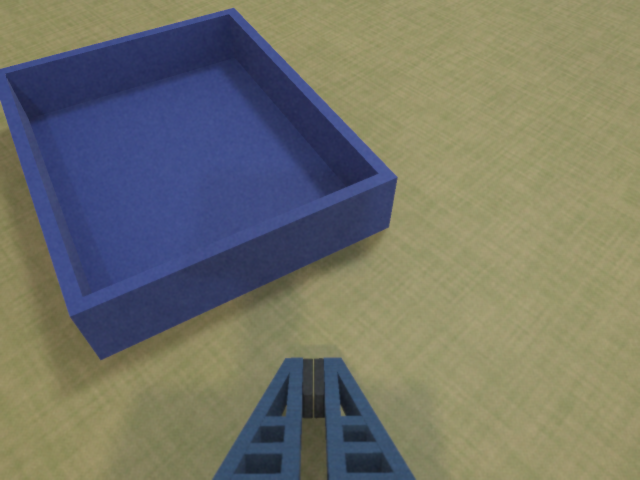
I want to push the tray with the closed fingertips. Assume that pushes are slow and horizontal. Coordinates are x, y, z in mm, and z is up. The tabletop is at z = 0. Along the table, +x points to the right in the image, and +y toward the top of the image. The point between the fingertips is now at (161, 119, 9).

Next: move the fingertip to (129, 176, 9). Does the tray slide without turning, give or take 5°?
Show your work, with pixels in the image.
The push goes from (313, 369) to (213, 203).
In the image, it goes mostly up.
The center of mass is at (184, 155). Projected to the push's height, it's at (182, 150).
The push's line passes through the center of mass.
Pushing up, through the center of mass, slides it with almost no turn.
Answer: Yes

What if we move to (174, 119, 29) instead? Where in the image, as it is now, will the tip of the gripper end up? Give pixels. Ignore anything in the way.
(373, 329)
